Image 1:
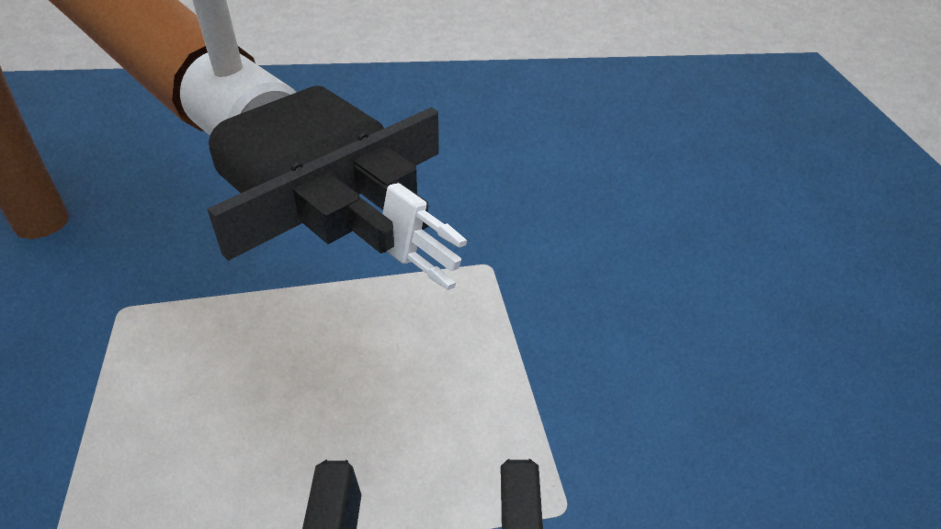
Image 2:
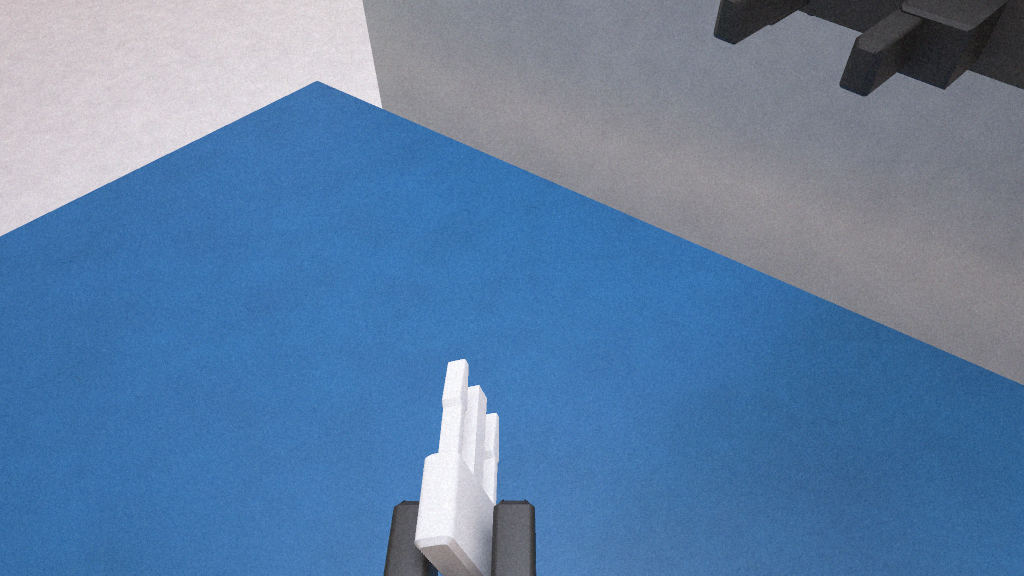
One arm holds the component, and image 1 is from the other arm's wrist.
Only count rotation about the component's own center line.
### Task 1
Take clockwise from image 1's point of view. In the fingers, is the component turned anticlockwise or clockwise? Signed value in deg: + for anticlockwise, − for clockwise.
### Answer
-16

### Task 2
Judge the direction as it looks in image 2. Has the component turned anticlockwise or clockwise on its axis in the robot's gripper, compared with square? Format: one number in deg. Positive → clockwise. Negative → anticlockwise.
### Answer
-16

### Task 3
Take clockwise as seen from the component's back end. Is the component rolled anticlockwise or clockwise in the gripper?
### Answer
anticlockwise
